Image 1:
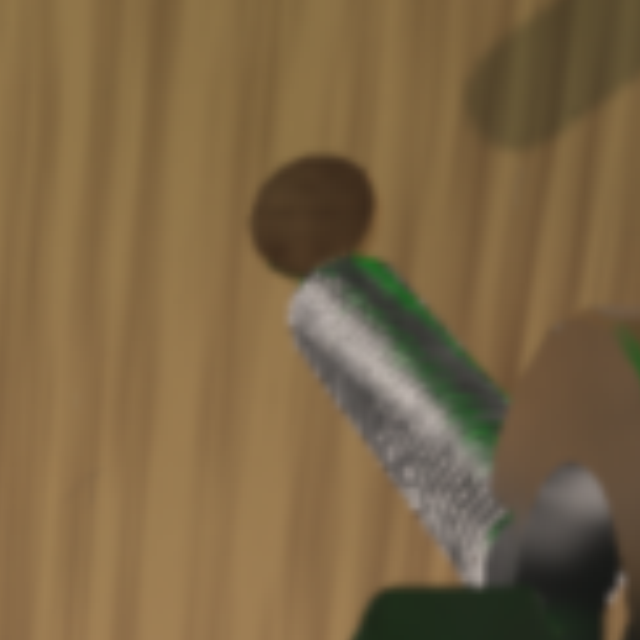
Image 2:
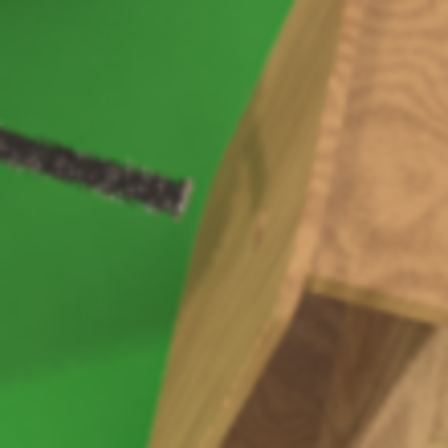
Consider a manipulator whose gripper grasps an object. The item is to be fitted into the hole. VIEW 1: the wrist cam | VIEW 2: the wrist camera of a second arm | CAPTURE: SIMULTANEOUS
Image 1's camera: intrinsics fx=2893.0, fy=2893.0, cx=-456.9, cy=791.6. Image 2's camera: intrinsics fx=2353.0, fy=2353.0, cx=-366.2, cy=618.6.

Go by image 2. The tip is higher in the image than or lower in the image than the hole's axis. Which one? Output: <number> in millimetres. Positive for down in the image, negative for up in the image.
-1

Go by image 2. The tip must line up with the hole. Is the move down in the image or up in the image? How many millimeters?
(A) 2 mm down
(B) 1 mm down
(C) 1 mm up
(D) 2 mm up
B

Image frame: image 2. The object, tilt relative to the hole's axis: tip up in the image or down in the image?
down

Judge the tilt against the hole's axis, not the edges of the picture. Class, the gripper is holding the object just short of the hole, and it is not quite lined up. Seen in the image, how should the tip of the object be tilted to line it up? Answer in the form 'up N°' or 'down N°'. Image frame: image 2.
up 2.4°

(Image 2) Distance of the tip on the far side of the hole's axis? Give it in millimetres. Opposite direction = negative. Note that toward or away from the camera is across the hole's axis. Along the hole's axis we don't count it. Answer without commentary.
-1

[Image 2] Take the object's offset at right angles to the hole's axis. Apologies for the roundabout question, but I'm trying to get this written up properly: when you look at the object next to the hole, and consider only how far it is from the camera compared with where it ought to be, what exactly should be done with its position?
Move it farther from the camera

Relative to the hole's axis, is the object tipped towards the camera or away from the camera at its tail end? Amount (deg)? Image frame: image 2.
1.0° away
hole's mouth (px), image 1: (316, 218)
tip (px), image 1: (346, 310)
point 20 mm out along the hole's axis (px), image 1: (404, 344)
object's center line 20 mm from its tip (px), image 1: (472, 467)
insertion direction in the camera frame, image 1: [0.08, -0.42, 0.91]
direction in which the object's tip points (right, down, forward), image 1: [0.03, -0.43, 0.90]
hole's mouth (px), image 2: (260, 228)
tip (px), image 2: (184, 200)
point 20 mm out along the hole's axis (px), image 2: (87, 183)
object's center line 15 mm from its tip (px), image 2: (56, 161)
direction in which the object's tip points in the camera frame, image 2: [0.95, 0.31, -0.08]
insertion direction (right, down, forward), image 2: [0.96, 0.27, -0.07]
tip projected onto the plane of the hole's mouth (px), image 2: (264, 221)
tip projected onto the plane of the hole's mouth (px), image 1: (310, 255)

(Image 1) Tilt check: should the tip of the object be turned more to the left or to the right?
right

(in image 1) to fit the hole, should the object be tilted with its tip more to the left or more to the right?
right

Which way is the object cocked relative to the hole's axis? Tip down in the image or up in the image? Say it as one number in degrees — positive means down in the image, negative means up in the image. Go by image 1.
-0.6
